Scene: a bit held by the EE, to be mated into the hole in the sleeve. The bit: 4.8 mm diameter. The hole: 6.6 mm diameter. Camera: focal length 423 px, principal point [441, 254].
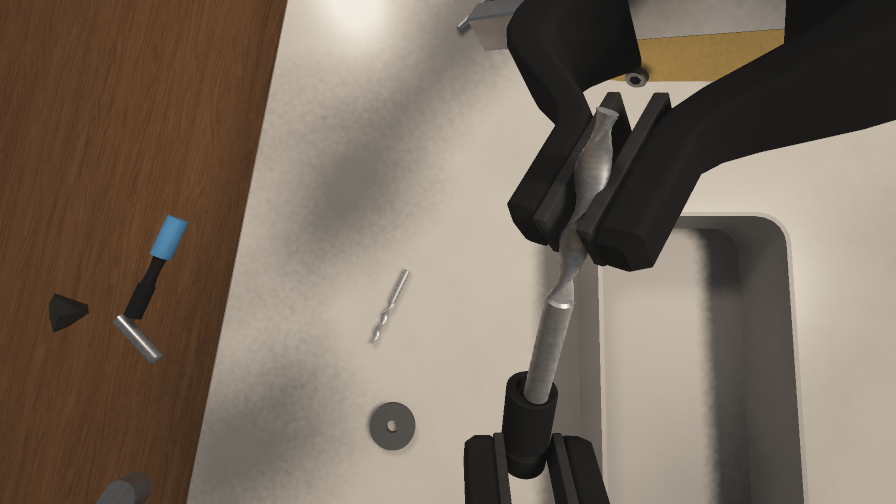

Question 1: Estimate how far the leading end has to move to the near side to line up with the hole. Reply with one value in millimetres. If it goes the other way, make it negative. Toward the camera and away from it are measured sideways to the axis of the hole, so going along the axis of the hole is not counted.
-3.3
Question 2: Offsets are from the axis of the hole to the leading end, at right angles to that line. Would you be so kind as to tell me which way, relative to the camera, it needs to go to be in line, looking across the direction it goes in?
Away from the camera
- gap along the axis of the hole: 1.4 mm
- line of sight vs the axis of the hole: 46°
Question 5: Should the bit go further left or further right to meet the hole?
left
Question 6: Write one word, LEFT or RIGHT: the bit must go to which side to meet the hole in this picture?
LEFT
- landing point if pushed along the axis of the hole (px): [534, 400]
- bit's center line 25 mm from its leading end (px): [560, 295]
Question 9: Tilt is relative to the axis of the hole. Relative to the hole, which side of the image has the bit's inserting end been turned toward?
Left
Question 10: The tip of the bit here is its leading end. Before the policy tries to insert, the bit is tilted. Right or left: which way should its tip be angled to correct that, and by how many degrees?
Right, 4 degrees
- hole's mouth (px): [532, 387]
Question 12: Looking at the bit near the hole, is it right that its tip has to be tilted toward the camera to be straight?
Yes
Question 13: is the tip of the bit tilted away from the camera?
yes
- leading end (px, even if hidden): [535, 395]
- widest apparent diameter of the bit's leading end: 20 px
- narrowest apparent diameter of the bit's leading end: 15 px
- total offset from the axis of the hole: 3.4 mm
